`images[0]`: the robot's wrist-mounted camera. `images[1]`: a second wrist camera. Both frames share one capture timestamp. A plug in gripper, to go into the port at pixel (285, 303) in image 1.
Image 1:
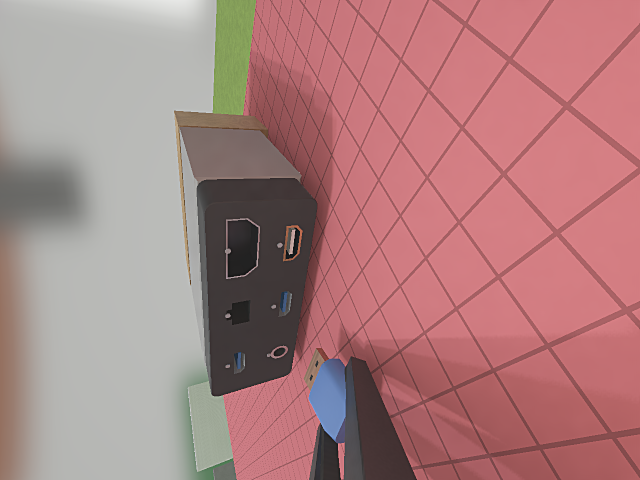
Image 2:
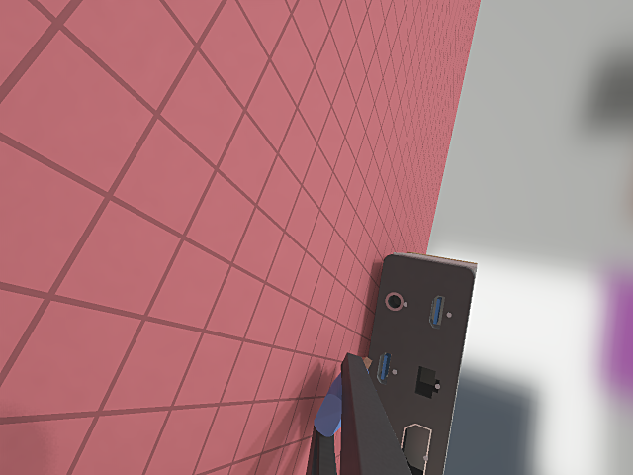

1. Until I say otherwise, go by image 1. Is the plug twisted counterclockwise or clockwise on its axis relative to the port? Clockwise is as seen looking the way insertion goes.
clockwise

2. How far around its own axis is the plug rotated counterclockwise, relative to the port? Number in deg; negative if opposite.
-19

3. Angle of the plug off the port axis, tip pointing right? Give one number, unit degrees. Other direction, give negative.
-5

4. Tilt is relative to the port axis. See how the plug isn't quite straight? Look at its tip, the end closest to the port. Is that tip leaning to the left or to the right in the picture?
Left

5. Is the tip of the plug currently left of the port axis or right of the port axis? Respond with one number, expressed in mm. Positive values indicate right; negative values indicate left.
+0.3

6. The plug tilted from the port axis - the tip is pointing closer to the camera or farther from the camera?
farther

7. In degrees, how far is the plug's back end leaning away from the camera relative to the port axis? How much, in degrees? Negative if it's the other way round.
-10

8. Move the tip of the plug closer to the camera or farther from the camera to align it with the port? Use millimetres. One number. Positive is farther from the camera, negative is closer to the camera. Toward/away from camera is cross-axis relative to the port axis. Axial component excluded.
-7.3

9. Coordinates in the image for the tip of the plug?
x=314, y=363

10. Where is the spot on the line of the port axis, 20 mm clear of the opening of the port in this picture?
x=302, y=338

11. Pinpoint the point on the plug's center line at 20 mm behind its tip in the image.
x=339, y=403

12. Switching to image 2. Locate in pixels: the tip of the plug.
x=360, y=370

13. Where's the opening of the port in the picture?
x=383, y=368

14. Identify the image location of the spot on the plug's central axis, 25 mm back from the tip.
x=333, y=409

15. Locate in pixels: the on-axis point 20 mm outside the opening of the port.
x=370, y=383

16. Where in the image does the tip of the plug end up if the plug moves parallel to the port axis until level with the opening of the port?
x=379, y=352

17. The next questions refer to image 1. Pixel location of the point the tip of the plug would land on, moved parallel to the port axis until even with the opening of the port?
x=290, y=313

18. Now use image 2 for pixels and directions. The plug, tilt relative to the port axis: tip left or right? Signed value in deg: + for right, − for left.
+2
